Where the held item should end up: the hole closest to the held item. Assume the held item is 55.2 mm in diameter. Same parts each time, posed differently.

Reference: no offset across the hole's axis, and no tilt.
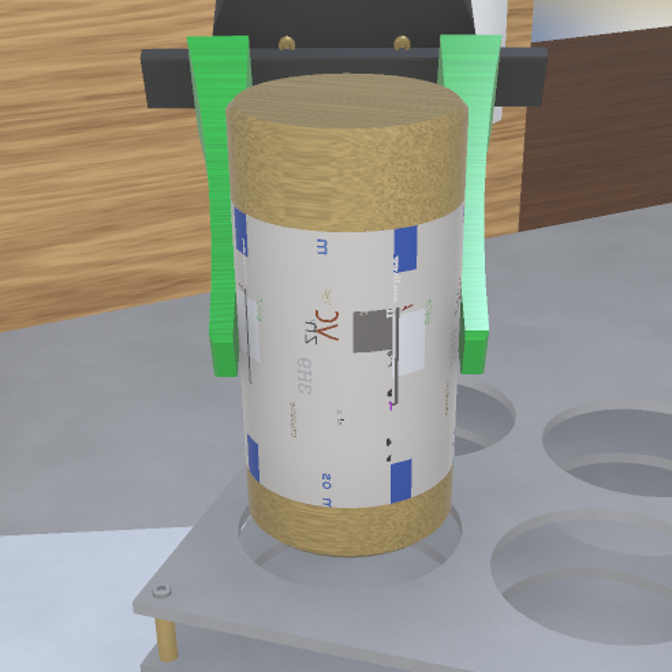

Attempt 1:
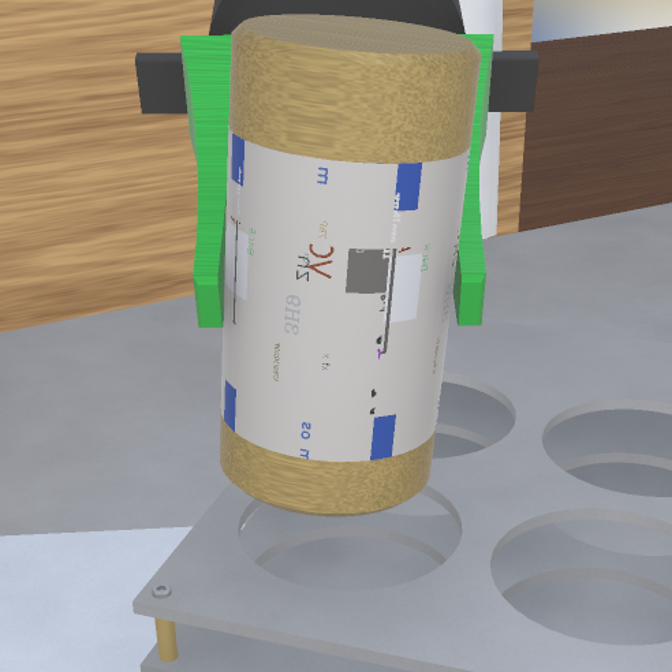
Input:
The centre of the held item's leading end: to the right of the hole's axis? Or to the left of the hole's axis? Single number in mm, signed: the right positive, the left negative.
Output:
-6.6

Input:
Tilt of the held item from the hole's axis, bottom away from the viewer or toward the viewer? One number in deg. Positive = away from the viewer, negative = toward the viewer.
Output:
-3

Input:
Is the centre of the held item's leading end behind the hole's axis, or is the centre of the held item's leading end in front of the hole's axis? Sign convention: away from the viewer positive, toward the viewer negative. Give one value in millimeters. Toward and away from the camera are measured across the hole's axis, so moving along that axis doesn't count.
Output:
-5.4

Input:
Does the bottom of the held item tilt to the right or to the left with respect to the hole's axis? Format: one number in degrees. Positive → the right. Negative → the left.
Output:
-5

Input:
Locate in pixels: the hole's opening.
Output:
[350, 525]

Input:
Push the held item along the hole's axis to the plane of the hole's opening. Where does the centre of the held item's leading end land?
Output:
[326, 536]

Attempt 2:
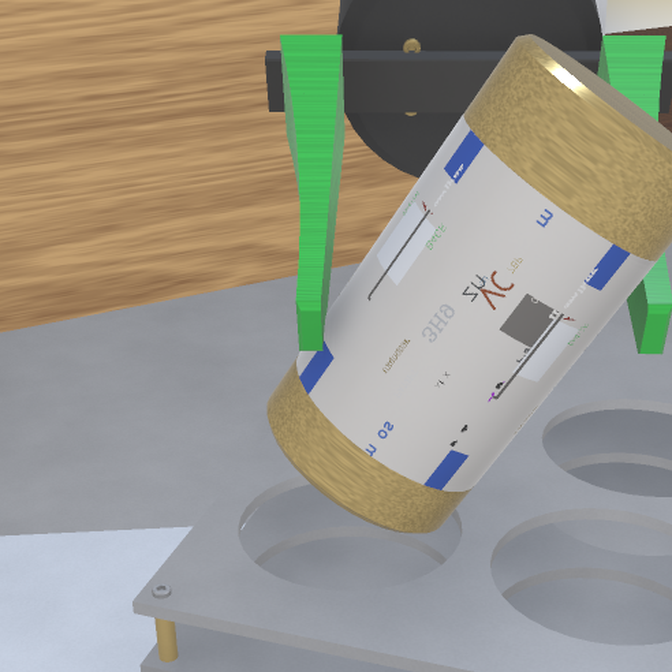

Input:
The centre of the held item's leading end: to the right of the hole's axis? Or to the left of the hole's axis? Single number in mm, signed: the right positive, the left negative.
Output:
1.2

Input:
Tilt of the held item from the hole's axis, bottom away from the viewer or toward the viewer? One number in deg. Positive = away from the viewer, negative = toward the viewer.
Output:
-1

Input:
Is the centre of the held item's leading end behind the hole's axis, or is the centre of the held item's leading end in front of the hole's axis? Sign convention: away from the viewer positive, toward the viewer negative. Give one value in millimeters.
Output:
-9.8

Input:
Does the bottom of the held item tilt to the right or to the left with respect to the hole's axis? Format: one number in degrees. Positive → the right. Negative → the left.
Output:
-33

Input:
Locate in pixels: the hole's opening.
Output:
[350, 525]

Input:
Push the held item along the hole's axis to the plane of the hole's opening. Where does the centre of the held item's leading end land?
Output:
[354, 544]

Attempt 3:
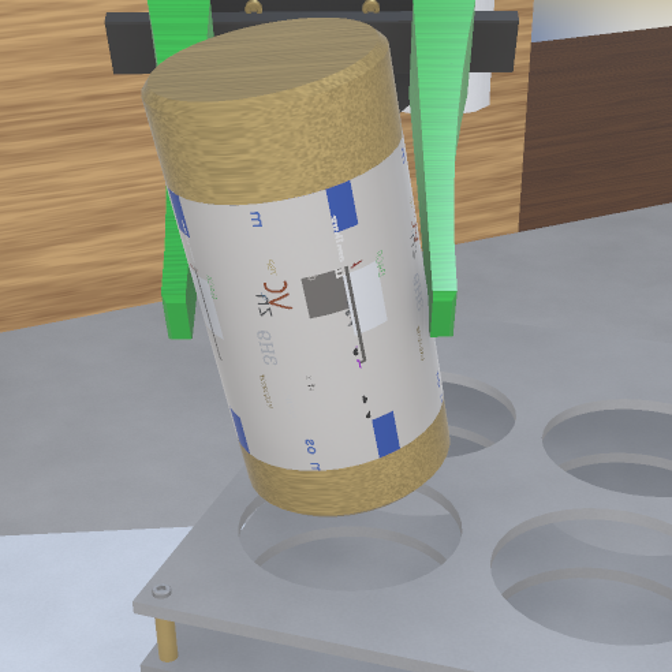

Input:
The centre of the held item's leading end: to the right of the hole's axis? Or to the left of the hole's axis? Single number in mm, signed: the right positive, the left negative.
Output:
0.0

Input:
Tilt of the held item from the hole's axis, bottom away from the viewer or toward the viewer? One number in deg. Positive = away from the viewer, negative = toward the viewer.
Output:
5

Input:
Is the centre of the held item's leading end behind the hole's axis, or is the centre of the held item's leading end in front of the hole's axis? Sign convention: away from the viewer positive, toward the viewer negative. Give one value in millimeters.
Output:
4.3

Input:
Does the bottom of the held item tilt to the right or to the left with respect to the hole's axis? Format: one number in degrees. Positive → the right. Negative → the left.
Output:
10

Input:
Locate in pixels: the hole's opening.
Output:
[350, 525]

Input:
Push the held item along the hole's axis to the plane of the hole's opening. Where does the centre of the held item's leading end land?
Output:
[350, 516]
